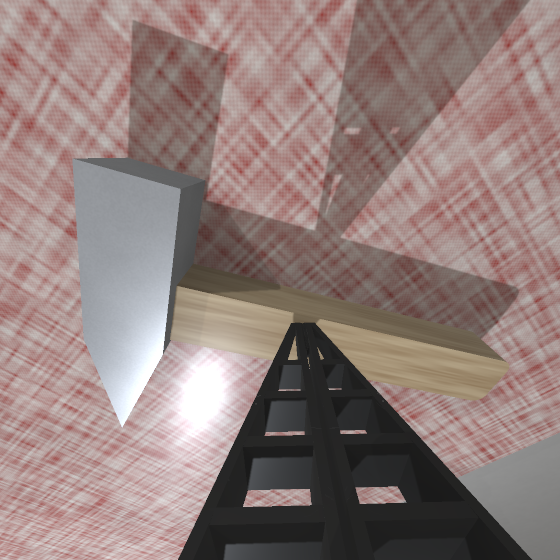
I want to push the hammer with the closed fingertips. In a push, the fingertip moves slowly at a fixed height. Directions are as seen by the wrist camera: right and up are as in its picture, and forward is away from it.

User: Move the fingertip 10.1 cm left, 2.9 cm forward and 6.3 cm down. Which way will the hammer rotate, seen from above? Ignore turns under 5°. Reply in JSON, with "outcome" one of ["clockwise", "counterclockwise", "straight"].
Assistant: {"outcome": "straight"}

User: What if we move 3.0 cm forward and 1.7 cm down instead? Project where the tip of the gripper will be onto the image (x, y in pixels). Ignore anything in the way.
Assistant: (297, 348)

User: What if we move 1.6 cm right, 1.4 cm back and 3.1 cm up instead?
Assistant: (355, 241)
